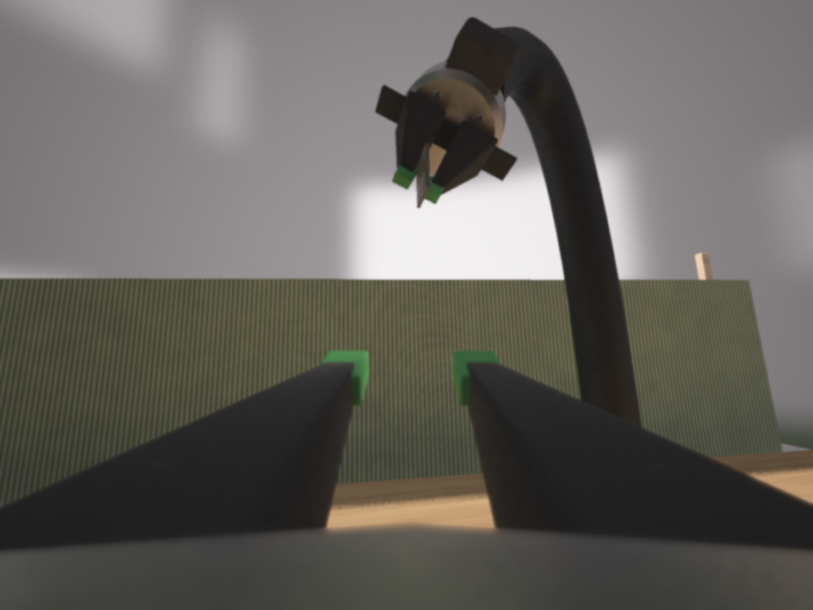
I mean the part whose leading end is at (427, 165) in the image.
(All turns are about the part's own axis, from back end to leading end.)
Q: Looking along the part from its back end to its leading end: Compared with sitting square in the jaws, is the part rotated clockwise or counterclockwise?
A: Clockwise

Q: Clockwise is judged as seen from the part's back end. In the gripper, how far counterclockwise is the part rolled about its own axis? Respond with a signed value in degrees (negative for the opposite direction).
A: -27

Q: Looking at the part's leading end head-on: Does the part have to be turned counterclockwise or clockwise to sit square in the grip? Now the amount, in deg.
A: Clockwise, 27°

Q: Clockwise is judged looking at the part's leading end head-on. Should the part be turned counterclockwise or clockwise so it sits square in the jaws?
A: Clockwise
